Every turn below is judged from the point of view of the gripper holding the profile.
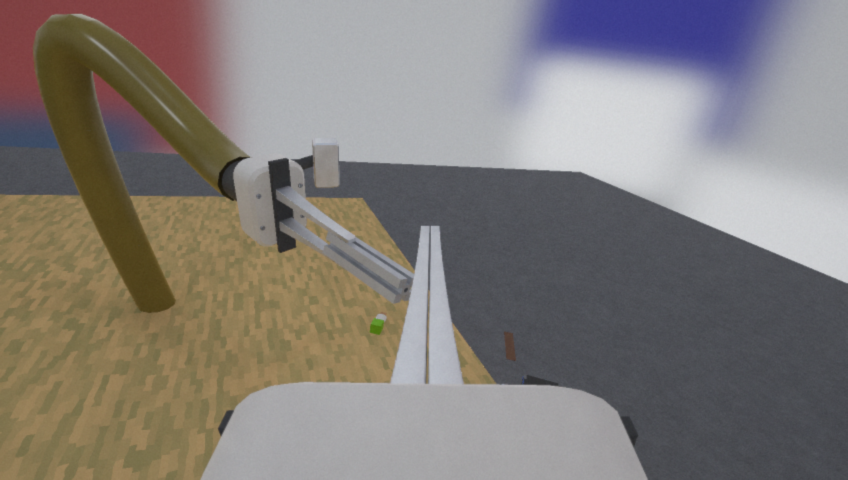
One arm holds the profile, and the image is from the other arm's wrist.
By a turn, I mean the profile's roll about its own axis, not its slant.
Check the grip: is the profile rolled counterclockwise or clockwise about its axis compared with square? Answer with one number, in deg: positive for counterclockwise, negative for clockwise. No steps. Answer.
18

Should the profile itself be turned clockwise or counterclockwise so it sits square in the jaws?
Clockwise
